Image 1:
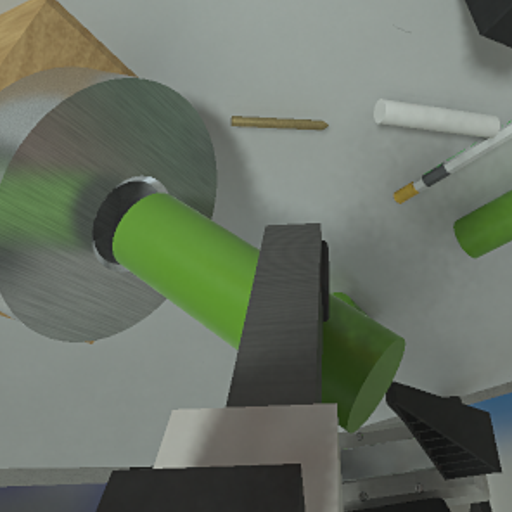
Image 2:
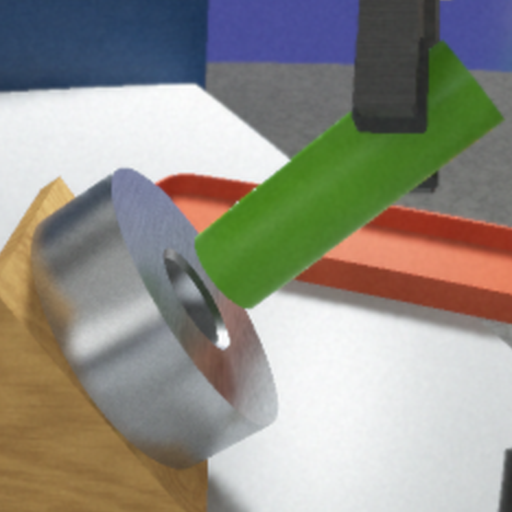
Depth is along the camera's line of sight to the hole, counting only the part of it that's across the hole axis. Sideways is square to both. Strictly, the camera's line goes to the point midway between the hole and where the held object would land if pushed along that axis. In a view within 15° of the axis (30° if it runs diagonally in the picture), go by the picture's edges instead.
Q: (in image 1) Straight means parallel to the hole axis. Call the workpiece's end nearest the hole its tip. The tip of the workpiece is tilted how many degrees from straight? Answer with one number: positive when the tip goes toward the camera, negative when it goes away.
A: +5°
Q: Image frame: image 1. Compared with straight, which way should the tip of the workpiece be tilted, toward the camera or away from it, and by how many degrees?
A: Away from the camera, 5°
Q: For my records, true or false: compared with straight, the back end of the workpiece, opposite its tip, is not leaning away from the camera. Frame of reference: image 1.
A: False
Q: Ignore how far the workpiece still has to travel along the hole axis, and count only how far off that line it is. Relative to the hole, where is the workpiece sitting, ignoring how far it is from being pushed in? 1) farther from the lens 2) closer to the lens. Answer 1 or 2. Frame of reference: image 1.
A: 2
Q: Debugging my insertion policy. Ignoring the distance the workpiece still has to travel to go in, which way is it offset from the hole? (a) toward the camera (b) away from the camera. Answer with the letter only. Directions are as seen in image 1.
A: a
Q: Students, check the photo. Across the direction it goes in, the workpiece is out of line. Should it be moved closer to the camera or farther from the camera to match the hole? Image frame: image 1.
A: Farther
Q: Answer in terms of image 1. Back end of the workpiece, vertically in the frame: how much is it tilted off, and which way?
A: 10°, down
